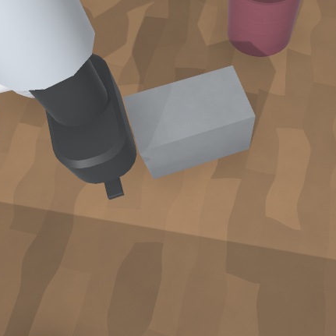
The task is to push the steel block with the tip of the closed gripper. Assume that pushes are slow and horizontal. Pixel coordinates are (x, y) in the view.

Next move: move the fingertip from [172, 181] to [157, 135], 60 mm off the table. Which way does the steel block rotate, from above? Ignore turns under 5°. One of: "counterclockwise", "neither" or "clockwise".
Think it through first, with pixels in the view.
In the view, it goes mostly up.
The center of mass is at [191, 125]. Projected to the push's height, it's at [189, 111].
The push's line passes left of the center of mass.
Pushing up, left of the center of mass, turns it clockwise.
Answer: clockwise
